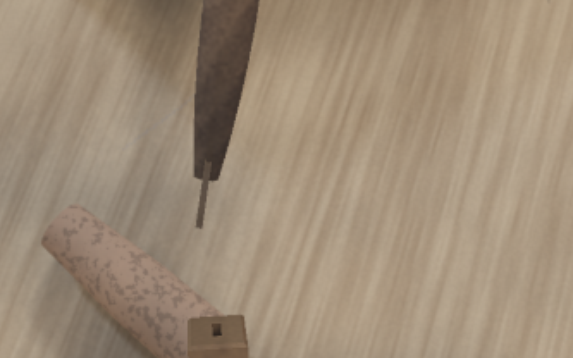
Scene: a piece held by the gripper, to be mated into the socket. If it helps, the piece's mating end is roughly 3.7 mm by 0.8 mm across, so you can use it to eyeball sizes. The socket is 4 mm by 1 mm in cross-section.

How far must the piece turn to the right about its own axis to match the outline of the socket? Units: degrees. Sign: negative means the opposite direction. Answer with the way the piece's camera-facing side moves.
3
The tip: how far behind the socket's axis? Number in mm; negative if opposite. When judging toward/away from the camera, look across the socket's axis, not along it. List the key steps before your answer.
Tip at [199, 224], socket at [216, 329]
Gap along the axis ≈ 11.8 mm
Pushed straight in, it lands at [205, 321]
Its miss has a component of 8.4 px away from the viewer
Scale that way ≈ 3.13 px/mm
Offset = 8.4 / 3.13 = 2.7 mm
=> 2.7
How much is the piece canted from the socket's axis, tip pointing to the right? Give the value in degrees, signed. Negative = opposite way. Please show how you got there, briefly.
Tip at [199, 224]
20 mm back along its center line: [224, 51]
If it were straight, that would be at [188, 50]
The difference has a component of 35.8 px to the right
At about 9.0 px/mm, that's 35.8 / 9.0 = 4.0 mm
Its tail end leans asin(4.0 / 20) = 12° that way, so its tip points to the left
=> -12
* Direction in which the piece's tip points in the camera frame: [-0.14, 0.97, 0.17]
